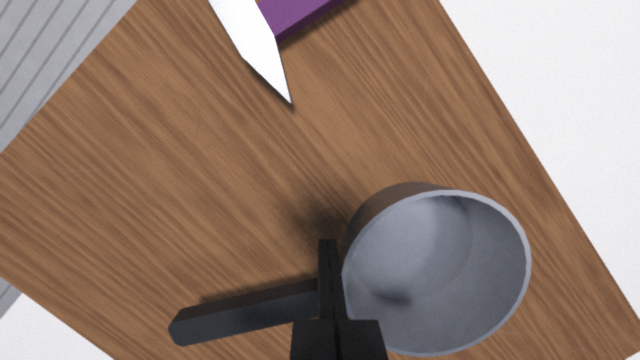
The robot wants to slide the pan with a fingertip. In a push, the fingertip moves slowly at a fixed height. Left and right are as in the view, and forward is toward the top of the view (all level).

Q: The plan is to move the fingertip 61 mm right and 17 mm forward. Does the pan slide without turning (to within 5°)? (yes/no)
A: no

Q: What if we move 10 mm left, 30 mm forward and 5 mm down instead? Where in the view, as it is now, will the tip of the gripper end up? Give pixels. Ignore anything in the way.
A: (311, 209)

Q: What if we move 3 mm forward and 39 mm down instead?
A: (324, 224)
